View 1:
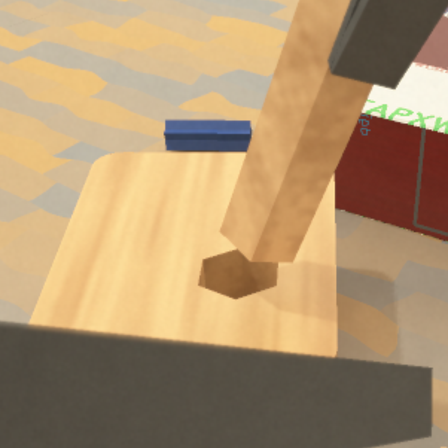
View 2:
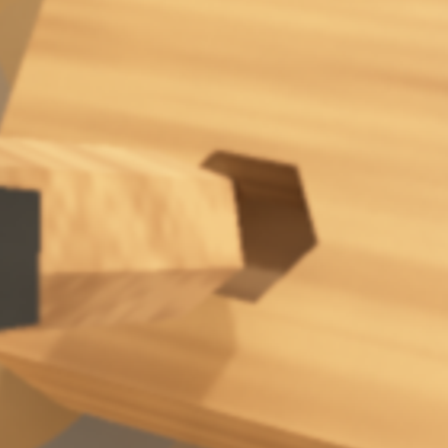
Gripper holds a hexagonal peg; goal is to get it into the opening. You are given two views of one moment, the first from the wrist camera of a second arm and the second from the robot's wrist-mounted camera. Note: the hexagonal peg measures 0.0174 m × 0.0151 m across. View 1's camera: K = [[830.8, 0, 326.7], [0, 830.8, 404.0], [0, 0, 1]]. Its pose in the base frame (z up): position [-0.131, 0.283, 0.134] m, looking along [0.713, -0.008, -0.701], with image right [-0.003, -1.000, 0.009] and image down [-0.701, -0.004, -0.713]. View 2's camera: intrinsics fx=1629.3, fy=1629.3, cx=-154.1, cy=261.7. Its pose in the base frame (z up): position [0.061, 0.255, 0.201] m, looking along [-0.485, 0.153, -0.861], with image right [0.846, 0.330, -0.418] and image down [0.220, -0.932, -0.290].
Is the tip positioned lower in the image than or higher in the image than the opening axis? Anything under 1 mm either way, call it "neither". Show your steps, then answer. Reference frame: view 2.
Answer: Tip at x=169, y=234, opening at x=234, y=225
Gap along the axis ≈ 11.2 mm
Pushed straight in, it lands at x=194, y=266
Its miss has a component of 35.4 px down in the image
Scale that way ≈ 8.77 px/mm
Offset = 35.4 / 8.77 = 4.0 mm
So: Lower
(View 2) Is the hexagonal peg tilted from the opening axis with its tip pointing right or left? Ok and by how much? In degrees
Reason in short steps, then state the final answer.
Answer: Tip at x=169, y=234
20 mm back along its center line: x=67, y=234
If it were straight, that would be at x=115, y=168
The difference has a component of 55.0 px left
At about 10.63 px/mm, that's 55.0 / 10.63 = 5.2 mm
Its tail end leans asin(5.2 / 20) = 15° that way, so its tip points right
So: Right, 15 deg
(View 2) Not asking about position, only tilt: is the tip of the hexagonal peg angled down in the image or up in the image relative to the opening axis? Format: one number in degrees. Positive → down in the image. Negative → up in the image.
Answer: -15
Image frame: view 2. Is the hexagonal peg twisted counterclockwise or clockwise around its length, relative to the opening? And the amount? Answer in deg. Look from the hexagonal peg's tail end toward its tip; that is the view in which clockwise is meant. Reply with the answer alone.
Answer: Clockwise, 11 deg
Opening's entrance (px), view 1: x=239, y=272
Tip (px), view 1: x=262, y=233
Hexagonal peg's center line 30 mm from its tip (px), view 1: x=313, y=105
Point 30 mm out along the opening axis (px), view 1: x=228, y=135
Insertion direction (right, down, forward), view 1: [-0.01, 0.71, 0.70]
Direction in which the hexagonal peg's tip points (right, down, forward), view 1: [-0.34, 0.56, 0.75]
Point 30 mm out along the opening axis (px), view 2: x=165, y=124
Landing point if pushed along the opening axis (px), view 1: x=264, y=280
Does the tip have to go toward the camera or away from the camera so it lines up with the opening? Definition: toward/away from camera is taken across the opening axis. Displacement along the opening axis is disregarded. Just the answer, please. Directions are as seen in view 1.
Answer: Away
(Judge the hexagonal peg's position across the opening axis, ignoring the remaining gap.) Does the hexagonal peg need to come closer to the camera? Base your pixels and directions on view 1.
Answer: No.
